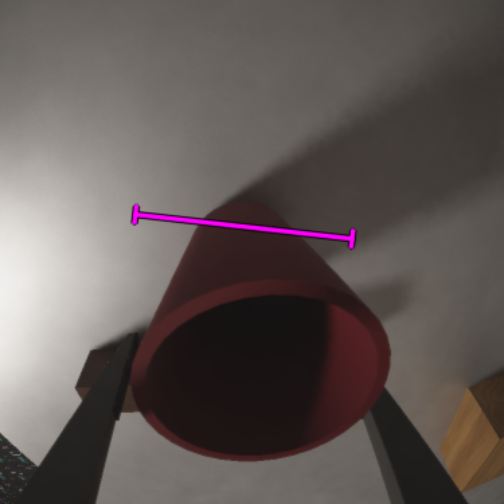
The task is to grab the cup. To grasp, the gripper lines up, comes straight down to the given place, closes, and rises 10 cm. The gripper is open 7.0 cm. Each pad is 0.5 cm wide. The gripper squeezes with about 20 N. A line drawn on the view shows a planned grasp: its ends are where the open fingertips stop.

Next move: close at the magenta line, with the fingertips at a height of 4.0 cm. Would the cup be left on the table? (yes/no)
yes
